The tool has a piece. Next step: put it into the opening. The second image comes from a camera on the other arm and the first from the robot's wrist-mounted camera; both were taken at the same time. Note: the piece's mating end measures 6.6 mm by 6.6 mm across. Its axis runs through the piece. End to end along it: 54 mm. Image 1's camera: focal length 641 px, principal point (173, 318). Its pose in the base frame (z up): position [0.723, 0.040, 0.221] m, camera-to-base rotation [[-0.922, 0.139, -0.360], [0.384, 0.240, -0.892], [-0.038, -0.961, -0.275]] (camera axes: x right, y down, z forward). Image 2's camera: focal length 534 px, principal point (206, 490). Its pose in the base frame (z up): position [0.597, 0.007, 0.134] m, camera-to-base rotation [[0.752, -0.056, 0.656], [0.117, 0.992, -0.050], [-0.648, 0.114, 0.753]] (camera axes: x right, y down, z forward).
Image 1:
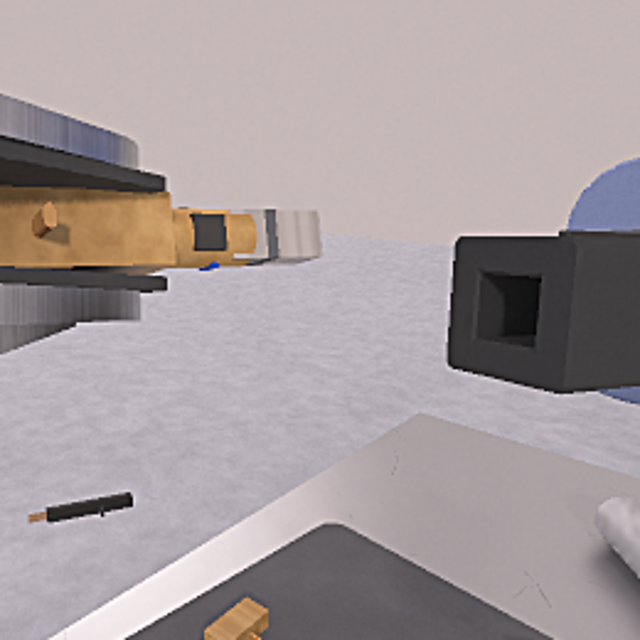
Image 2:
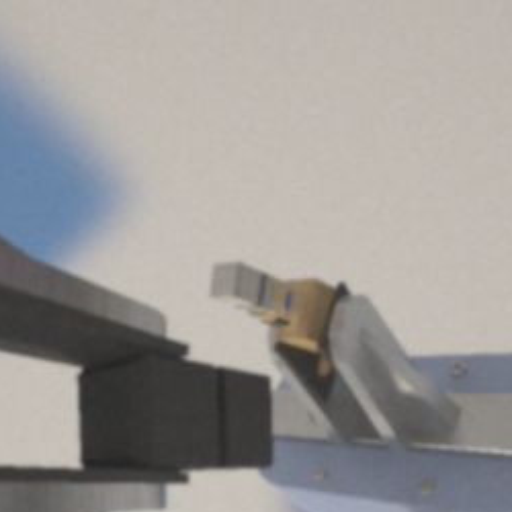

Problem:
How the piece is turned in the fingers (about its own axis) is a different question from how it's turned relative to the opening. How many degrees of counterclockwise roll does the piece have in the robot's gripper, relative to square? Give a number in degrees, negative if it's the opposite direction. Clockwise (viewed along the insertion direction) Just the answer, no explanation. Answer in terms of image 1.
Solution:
4
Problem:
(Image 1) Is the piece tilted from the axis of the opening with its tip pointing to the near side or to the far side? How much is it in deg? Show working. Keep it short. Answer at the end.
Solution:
If it were straight, the piece would be seen about 55° from end-on
It's seen about 53° from end-on
Its tail end leans 55 - 53 = 2° to the near side, so its tip points to the far side
Answer: Far side, 2 degrees
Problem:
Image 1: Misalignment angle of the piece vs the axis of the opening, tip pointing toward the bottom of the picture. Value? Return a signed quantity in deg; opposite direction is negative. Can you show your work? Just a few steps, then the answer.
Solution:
Tip at (307, 238)
30 mm back along its center line: (111, 238)
If it were straight, that would be at (109, 233)
The difference has a component of 5.7 px toward the bottom of the picture
At about 7.97 px/mm, that's 5.7 / 7.97 = 0.7 mm
Its tail end leans asin(0.7 / 30) = 1° that way, so its tip points toward the top of the picture
Answer: -1
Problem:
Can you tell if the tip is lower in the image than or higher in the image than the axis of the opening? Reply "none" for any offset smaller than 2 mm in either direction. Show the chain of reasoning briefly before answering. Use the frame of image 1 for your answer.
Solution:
Tip at (307, 238), opening at (504, 309)
Gap along the axis ≈ 5.8 mm
Pushed straight in, it lands at (340, 239)
Its miss has a component of 68.0 px toward the top of the picture
Scale that way ≈ 7.79 px/mm
Offset = 68.0 / 7.79 = 8.7 mm
Answer: Higher
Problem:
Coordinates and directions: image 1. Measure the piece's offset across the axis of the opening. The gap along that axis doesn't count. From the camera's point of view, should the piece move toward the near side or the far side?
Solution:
Toward the near side.
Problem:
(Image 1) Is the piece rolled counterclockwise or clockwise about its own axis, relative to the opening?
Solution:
Counterclockwise
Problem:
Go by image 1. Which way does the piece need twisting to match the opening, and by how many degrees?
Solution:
Clockwise, 12°
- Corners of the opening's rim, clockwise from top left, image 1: (478, 273), (539, 277), (532, 349), (473, 338)
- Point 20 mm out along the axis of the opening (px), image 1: (355, 313)
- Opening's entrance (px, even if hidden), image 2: (237, 425)
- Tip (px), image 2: (222, 279)
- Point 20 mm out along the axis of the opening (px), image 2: (298, 429)
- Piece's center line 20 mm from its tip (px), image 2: (283, 304)
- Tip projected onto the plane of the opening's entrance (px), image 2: (202, 271)
